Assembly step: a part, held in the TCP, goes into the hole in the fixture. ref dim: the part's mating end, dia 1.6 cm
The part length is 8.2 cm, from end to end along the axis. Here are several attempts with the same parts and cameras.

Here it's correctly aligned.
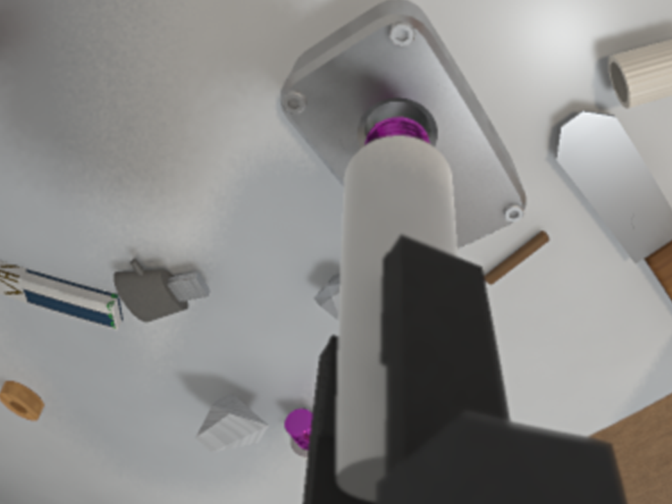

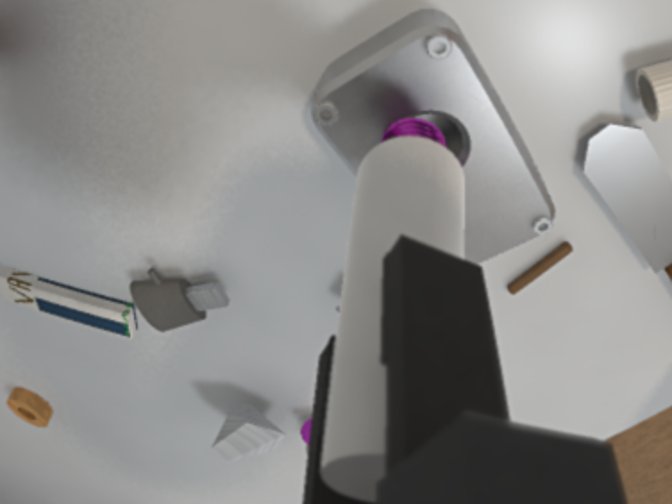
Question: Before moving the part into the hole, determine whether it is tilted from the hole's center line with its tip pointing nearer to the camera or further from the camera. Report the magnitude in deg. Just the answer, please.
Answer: 0 degrees
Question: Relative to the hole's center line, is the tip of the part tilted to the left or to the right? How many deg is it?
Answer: 4 degrees right
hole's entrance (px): (430, 147)
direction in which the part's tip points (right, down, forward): [0.07, -0.60, 0.80]
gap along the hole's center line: 2.5 mm

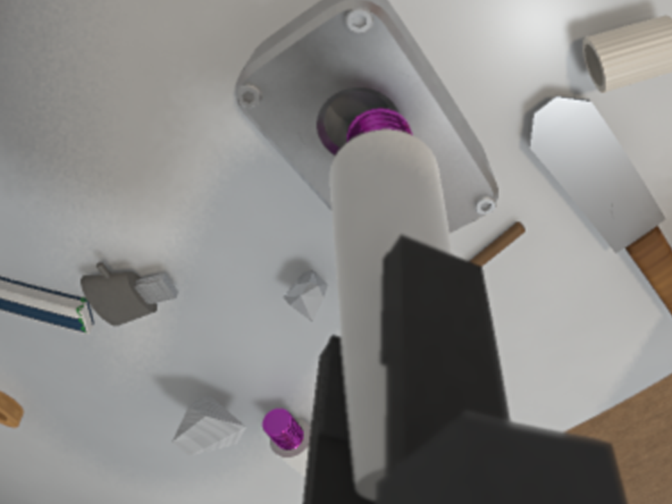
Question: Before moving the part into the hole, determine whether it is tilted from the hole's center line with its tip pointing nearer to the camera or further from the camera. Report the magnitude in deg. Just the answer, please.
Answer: 1 degree nearer
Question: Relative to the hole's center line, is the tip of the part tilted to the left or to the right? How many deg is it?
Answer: 2 degrees left
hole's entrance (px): (359, 126)
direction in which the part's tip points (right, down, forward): [-0.08, -0.64, 0.77]
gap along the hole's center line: 0.7 mm

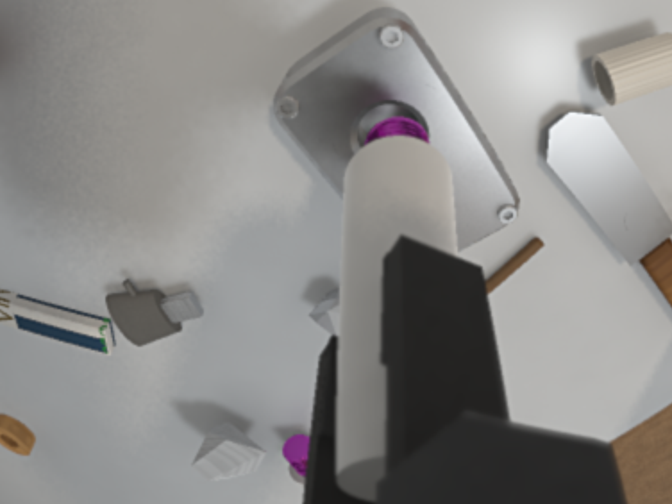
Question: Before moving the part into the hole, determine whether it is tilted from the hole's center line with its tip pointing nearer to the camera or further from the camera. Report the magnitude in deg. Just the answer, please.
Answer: 4 degrees nearer
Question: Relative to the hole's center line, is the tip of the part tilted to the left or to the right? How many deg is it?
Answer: 3 degrees right
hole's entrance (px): (389, 137)
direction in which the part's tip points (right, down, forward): [0.00, -0.61, 0.80]
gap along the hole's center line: 6.7 mm

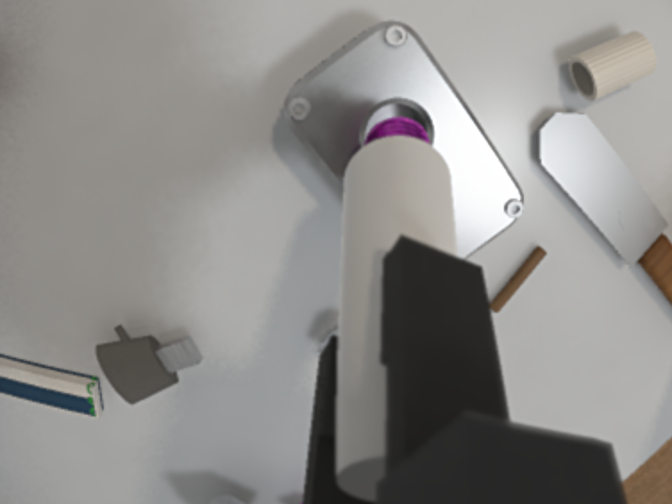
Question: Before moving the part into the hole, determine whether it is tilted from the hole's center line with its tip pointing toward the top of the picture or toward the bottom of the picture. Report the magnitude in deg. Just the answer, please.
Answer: 18 degrees up
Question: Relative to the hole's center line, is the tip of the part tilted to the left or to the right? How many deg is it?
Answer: 8 degrees right
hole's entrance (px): (397, 135)
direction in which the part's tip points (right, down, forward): [0.00, -0.61, 0.80]
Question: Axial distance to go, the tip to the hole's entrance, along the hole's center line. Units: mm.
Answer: Hard to tell from nearly end-on: roughly 3 to 17 mm. A side view would settle it.

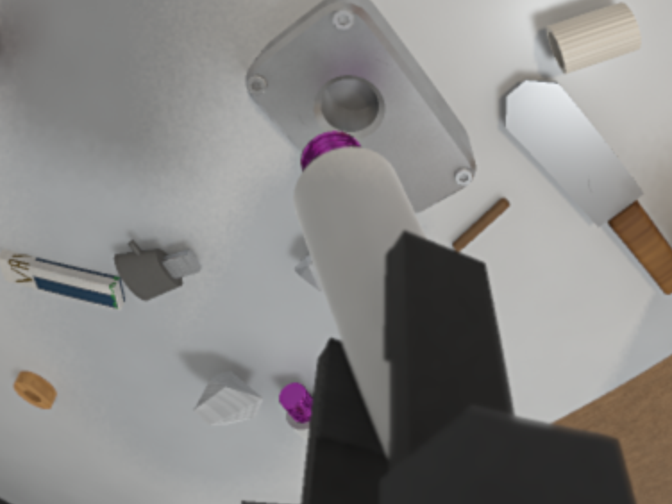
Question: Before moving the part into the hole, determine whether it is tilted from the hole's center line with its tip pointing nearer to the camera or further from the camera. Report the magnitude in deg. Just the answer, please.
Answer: 6 degrees further
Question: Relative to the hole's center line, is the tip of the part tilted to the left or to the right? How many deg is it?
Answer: 16 degrees left
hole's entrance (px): (349, 108)
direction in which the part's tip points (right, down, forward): [-0.28, -0.55, 0.78]
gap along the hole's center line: 24.5 mm

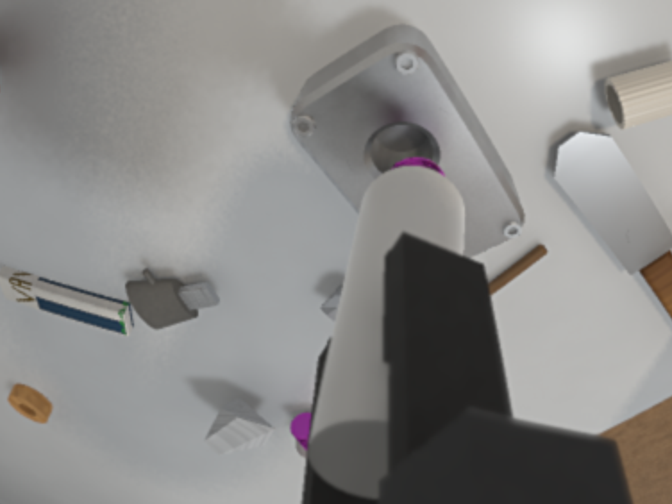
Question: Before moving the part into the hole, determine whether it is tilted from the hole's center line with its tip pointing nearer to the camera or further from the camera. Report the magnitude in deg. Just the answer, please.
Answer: 11 degrees further
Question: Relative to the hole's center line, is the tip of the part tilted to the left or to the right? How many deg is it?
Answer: 5 degrees right
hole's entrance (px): (402, 156)
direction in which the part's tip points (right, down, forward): [0.10, -0.44, 0.89]
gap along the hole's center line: 9.4 mm

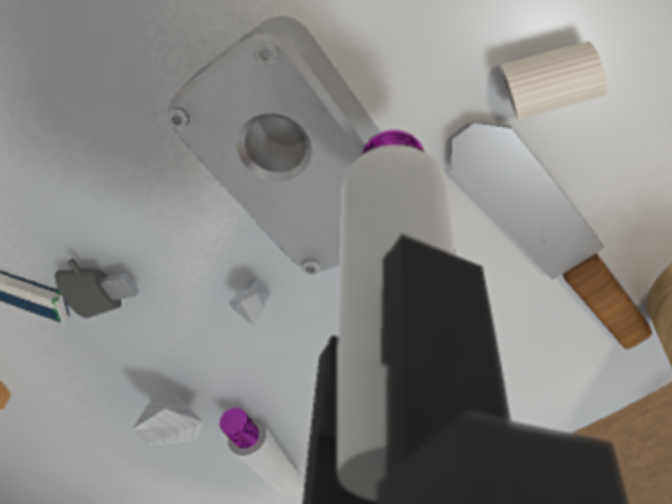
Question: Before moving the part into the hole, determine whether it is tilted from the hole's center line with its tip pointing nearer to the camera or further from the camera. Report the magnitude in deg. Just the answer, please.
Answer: 3 degrees further
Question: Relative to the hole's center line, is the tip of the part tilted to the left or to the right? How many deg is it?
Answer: 1 degree left
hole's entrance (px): (273, 148)
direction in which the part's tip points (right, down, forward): [-0.01, -0.56, 0.83]
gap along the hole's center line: 5.4 mm
